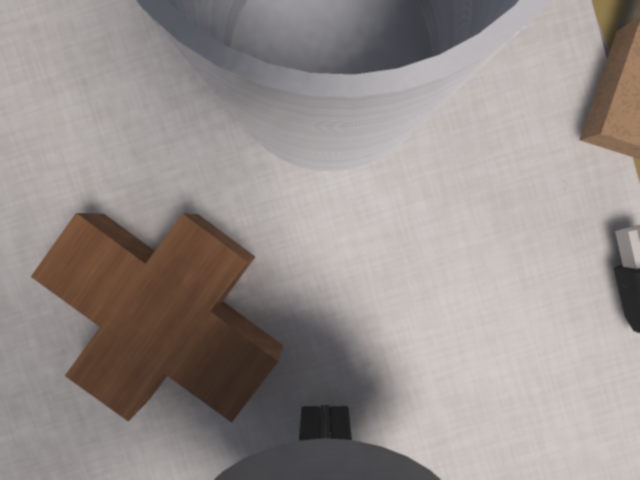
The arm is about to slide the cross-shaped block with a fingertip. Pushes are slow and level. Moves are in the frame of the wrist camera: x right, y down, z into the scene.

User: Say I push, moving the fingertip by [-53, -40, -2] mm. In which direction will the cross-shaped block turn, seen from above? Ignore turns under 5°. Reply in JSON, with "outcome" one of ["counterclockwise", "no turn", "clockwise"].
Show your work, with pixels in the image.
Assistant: The push goes from [325, 428] to [191, 331].
In the image, it goes mostly left.
The center of mass is at [165, 313].
The push's line passes through the center of mass.
Pushing left, through the center of mass, slides it with almost no turn.
Answer: {"outcome": "no turn"}
